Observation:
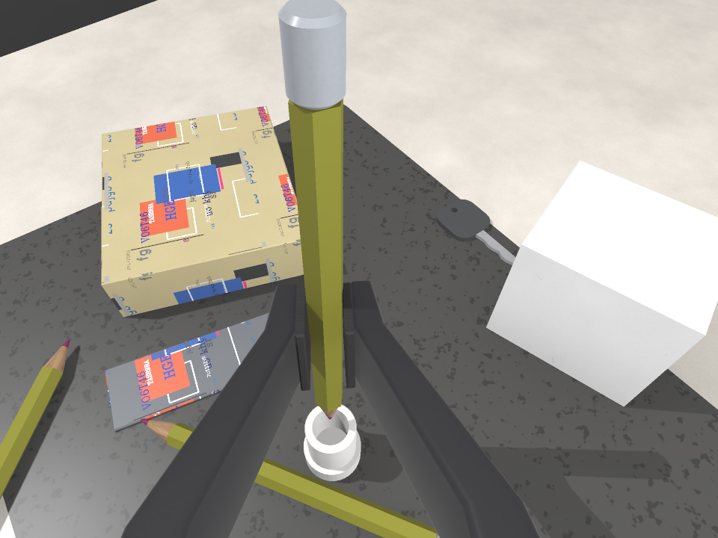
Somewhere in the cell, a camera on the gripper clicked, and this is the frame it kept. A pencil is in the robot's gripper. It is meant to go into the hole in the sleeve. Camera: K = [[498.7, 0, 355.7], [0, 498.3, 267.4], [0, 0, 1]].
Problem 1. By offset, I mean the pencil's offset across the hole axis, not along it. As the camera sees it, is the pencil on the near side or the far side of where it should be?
the far side
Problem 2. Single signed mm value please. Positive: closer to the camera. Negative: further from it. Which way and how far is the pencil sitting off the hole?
-1.1
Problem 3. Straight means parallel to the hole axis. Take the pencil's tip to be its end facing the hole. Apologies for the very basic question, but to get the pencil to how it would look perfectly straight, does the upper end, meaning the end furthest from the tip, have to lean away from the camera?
No
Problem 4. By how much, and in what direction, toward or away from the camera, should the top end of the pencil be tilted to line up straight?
3° toward the camera
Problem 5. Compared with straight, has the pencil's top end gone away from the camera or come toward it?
Away
